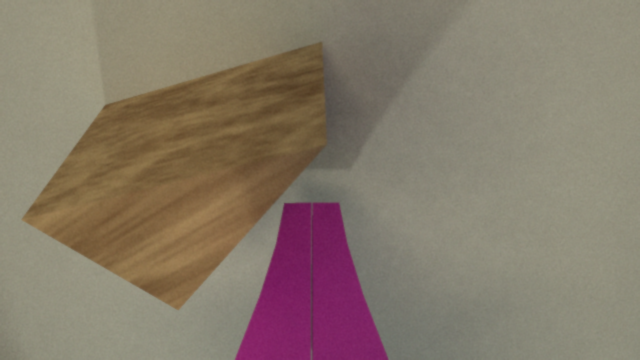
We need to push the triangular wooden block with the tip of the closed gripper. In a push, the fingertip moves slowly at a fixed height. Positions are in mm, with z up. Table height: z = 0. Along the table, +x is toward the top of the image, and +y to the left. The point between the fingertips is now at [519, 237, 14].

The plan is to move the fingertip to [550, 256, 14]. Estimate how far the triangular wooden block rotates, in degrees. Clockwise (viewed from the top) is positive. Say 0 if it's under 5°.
-35

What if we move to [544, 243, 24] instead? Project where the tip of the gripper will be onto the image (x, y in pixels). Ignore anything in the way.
[276, 172]

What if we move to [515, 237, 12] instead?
[312, 231]
